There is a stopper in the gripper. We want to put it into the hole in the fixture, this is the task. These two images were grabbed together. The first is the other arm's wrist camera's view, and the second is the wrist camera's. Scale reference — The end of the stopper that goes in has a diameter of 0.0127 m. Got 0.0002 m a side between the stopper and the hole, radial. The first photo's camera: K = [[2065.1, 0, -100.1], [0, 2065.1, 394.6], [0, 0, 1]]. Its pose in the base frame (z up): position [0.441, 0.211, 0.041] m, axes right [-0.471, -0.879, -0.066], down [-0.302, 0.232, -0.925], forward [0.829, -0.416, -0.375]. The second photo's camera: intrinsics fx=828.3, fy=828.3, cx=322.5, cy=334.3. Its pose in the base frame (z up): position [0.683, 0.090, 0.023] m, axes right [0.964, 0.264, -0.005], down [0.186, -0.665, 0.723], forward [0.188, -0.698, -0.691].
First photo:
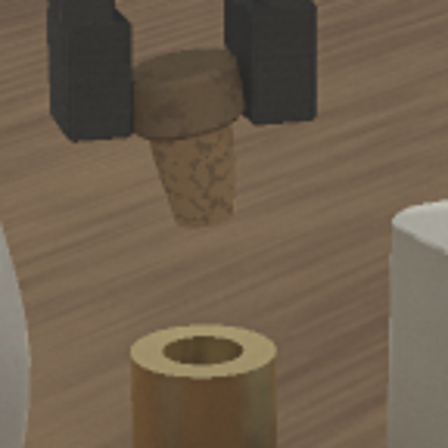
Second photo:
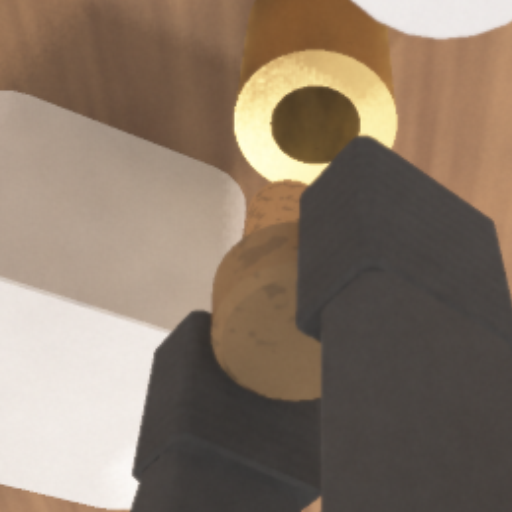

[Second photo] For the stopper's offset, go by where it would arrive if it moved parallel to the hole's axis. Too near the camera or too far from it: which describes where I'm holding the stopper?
Too near the camera.
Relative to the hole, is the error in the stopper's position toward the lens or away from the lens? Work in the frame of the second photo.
Toward the lens
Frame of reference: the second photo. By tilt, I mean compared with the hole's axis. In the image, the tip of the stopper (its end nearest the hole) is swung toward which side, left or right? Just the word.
left
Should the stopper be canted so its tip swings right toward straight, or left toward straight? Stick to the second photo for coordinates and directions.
Right
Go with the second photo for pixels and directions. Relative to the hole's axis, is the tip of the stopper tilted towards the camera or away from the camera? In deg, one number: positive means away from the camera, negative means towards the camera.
8
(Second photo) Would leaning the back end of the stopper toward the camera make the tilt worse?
Yes
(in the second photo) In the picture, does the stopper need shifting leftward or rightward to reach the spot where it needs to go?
It needs shifting rightward.
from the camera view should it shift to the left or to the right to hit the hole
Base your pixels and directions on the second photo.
to the right
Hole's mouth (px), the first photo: [202, 350]
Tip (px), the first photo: [205, 216]
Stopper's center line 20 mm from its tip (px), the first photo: [183, 95]
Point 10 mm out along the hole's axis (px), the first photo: [202, 292]
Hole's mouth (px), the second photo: [315, 126]
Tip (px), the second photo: [287, 214]
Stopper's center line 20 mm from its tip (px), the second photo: [298, 312]
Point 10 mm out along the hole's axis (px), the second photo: [314, 166]
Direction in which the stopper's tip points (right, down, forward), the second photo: [-0.09, -0.62, 0.78]
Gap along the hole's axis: 24 mm
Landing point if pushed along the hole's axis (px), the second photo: [292, 109]
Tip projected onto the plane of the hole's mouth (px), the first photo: [207, 359]
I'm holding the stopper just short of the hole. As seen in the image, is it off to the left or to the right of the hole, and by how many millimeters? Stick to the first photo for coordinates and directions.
To the right, 1 mm
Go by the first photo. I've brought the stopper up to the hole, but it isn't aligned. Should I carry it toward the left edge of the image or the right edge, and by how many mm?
The left edge, 1 mm
